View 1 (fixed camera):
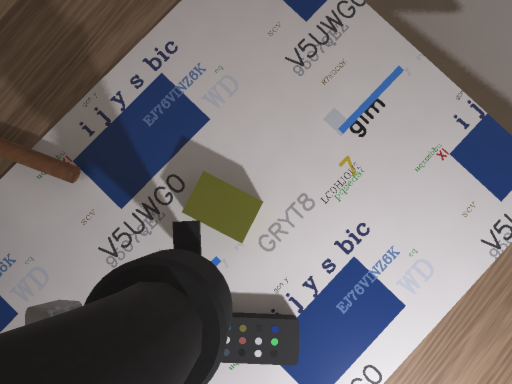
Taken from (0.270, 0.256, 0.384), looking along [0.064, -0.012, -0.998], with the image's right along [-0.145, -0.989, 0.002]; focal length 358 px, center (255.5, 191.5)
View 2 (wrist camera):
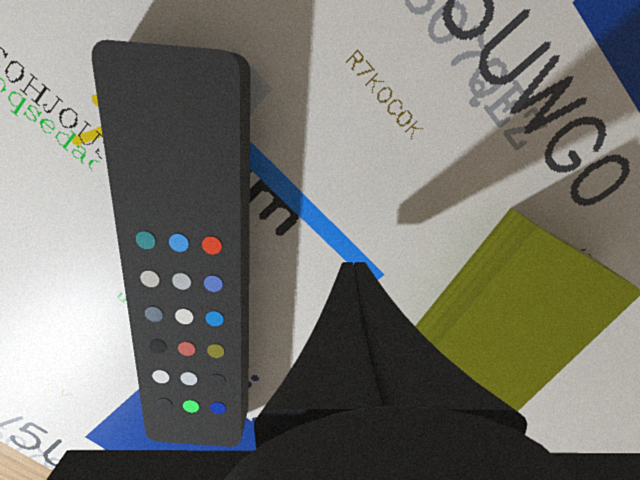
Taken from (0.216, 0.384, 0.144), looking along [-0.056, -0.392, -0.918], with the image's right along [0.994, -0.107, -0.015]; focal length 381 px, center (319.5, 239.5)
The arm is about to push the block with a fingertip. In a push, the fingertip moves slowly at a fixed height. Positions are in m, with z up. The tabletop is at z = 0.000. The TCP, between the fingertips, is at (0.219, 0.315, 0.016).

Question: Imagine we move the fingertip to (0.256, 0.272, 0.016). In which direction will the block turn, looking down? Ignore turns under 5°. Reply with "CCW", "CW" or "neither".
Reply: CCW
